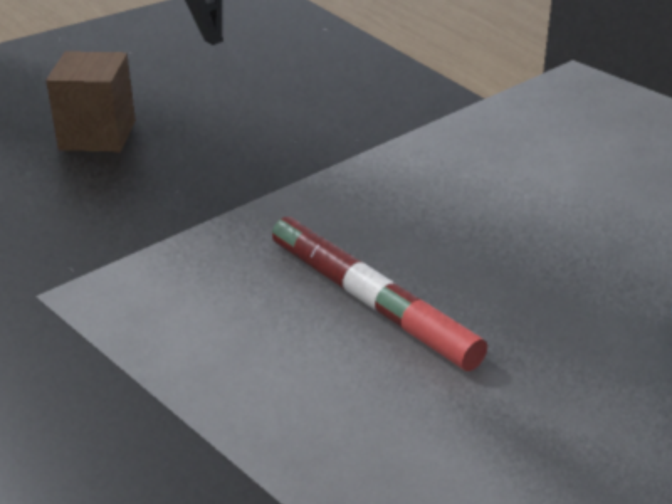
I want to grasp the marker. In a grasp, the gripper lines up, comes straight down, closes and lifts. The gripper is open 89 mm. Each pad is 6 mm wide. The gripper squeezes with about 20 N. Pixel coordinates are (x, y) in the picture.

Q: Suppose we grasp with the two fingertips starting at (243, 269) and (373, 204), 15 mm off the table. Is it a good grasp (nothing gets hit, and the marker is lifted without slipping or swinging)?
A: No.
